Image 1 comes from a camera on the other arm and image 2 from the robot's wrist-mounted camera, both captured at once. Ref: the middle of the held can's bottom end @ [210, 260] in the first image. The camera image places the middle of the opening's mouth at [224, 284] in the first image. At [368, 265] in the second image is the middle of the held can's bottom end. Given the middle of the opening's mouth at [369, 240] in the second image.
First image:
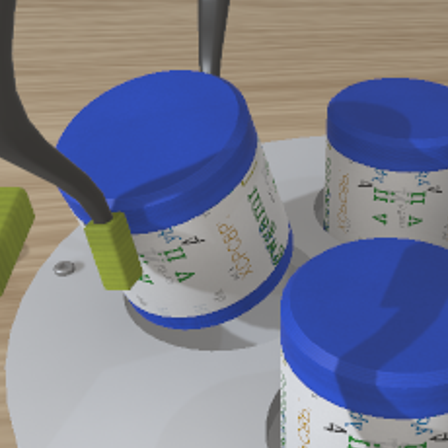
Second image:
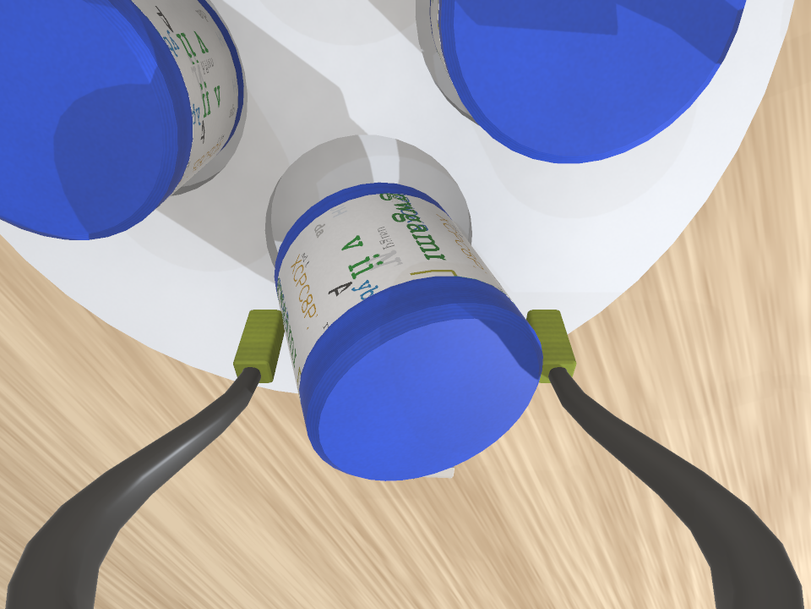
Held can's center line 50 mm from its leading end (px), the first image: [150, 137]
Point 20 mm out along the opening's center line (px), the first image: [221, 229]
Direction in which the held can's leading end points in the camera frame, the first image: [0.18, 0.69, 0.70]
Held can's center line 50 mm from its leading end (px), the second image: [429, 399]
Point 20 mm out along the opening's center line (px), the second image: [364, 272]
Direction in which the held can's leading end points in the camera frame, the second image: [-0.30, -0.61, 0.73]
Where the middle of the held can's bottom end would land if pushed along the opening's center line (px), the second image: [369, 253]
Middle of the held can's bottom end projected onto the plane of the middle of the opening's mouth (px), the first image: [211, 282]
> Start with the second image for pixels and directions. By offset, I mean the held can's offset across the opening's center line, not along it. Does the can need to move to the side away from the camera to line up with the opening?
No
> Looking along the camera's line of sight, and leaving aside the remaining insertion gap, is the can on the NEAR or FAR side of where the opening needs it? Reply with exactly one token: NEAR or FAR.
FAR
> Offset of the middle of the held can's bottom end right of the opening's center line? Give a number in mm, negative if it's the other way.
0.8
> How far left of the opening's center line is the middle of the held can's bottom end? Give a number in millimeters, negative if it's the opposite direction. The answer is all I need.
-0.8
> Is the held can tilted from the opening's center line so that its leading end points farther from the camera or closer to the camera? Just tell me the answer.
Closer
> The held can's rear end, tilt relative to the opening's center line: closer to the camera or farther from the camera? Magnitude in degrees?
Farther, 6°
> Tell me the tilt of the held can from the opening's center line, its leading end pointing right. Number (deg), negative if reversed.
-19
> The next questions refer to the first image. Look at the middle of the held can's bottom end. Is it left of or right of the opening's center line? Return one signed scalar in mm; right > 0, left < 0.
-3.7
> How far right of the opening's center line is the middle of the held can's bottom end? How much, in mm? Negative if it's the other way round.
-3.7
